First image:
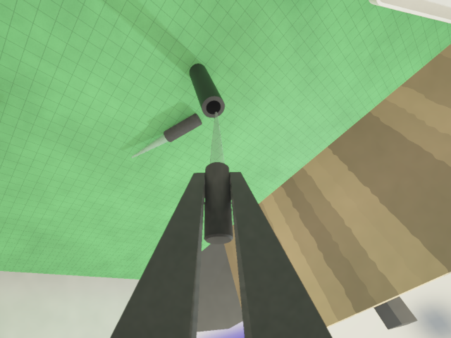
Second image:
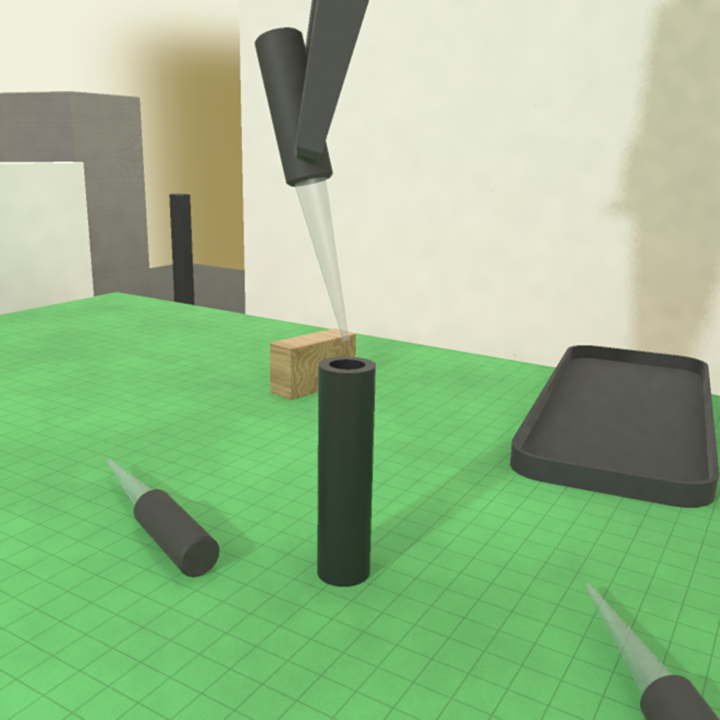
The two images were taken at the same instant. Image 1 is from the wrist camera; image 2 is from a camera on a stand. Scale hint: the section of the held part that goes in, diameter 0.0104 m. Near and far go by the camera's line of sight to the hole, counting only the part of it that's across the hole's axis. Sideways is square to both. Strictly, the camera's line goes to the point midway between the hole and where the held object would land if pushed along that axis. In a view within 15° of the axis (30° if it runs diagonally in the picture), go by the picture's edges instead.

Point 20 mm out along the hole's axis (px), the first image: (219, 120)
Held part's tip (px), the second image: (346, 340)

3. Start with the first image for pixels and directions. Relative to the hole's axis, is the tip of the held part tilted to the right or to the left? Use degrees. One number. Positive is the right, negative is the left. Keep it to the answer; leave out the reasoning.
+15
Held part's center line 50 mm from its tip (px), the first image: (217, 165)
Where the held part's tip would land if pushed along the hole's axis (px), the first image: (214, 108)
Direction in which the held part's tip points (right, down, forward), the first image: [-0.03, -0.81, 0.58]

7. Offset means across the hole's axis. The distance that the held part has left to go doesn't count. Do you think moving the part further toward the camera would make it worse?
No

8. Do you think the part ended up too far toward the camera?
No

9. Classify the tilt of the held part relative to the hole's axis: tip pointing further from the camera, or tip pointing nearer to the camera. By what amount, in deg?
Nearer, 7°
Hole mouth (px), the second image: (347, 364)
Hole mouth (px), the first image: (213, 107)
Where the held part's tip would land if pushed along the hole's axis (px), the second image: (345, 364)
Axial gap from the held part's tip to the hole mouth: 8.2 mm
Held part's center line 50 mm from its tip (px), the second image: (311, 188)
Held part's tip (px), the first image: (216, 113)
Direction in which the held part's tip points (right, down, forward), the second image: [0.22, 0.97, 0.11]
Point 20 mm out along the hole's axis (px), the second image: (348, 304)

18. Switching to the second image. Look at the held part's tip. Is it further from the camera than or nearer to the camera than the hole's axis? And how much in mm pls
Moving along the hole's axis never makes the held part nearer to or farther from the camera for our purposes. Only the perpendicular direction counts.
Nearer, 0.5 mm
